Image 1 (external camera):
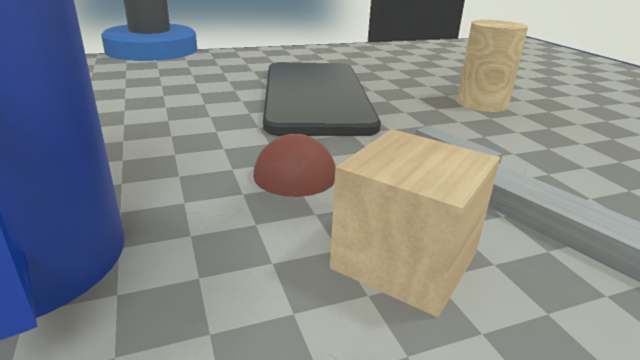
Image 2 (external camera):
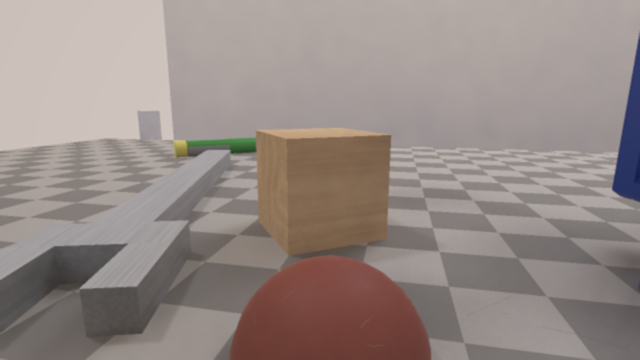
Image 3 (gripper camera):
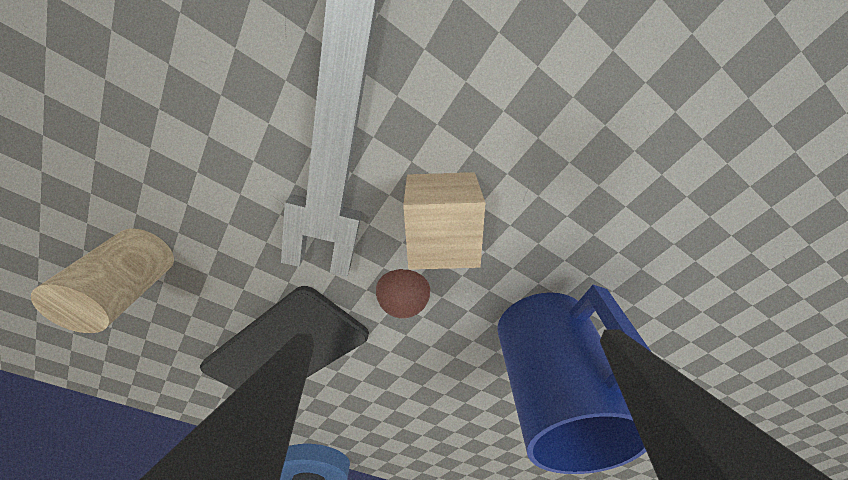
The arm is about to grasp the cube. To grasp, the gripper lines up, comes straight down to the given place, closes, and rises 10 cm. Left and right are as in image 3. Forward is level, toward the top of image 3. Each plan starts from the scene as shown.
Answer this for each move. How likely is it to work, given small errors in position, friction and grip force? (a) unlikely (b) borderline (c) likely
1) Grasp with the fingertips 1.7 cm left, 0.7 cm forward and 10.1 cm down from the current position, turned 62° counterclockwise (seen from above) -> b
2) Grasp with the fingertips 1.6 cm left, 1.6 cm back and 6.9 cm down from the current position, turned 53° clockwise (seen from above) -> a
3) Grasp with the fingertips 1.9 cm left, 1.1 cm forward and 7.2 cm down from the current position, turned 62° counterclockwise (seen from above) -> a
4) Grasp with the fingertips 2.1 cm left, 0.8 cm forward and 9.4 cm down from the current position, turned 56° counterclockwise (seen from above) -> a
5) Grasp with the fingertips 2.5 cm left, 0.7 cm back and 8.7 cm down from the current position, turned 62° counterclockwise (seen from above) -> a
